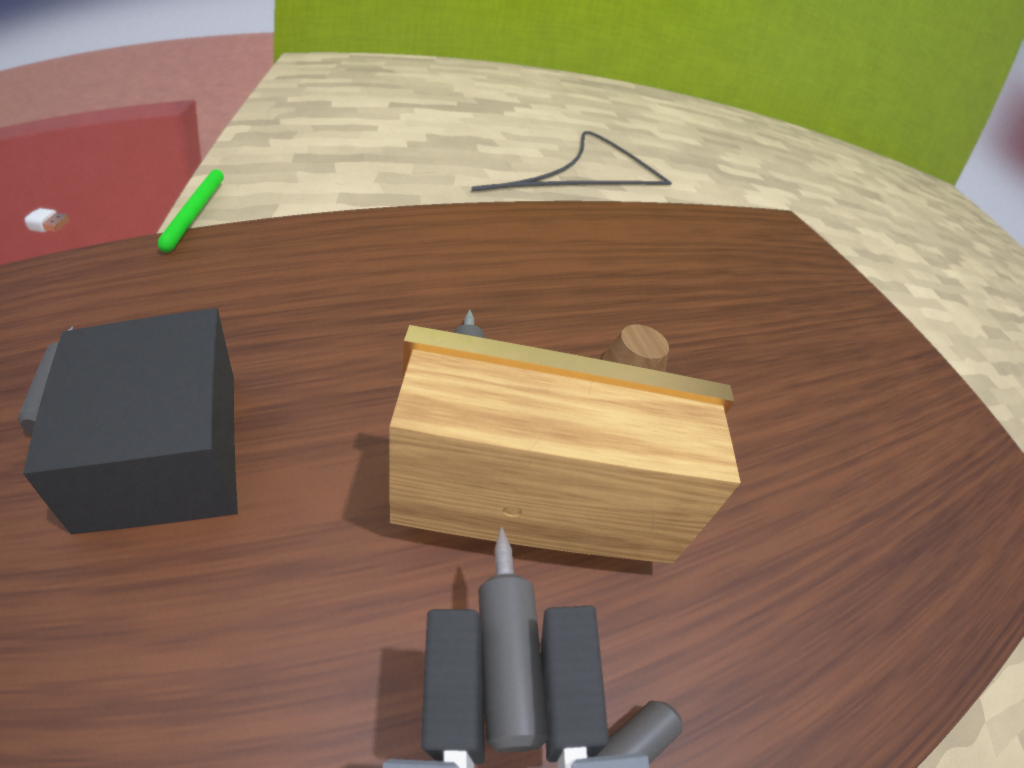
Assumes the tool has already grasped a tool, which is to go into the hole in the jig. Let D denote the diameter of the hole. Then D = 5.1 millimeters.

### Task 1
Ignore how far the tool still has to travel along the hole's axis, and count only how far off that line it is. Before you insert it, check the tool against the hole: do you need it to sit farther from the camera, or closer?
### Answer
Farther
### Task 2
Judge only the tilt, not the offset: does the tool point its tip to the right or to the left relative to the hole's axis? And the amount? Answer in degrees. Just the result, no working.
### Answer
9 deg left
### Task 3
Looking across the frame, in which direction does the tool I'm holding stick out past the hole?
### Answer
To the left.
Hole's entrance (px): (512, 511)
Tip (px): (501, 528)
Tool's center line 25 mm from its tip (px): (508, 620)
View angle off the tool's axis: 59 deg
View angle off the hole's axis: 58 deg
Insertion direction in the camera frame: [0.08, -0.70, 0.71]
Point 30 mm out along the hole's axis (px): (502, 618)
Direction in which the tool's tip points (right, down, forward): [-0.07, -0.70, 0.71]
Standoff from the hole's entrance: 6.8 mm
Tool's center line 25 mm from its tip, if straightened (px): (491, 620)
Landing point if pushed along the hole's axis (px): (503, 505)
